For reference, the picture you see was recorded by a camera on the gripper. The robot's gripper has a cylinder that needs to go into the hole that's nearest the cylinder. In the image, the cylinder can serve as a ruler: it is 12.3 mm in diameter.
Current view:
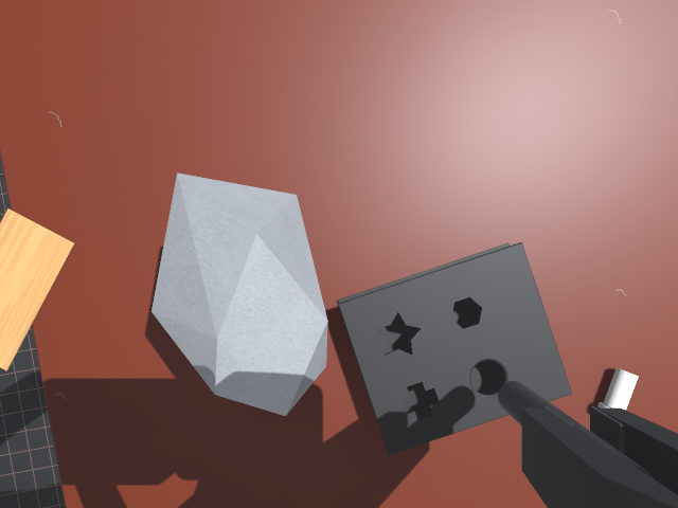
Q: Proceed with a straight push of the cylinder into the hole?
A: Yes. It's lined up and straight, so slide it straight in.

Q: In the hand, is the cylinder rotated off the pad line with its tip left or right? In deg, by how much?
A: 0°
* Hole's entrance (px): (488, 378)
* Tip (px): (514, 396)
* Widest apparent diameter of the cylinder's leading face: 32 px
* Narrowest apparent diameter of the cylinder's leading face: 32 px
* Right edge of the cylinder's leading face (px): (530, 396)
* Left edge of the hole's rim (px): (471, 378)
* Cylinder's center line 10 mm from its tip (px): (525, 406)
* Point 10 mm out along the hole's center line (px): (496, 384)
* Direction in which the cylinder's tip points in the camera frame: [0.00, 0.00, 1.00]
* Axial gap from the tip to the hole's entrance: 0.028 m
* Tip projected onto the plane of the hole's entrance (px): (488, 376)
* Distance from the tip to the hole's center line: 0.001 m
